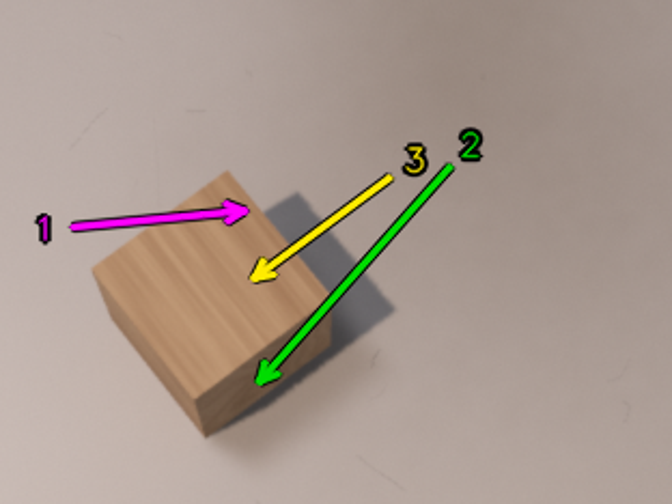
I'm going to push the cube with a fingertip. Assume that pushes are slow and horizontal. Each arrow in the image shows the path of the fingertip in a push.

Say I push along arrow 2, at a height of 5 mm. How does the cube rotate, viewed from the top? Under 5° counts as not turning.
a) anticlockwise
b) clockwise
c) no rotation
b
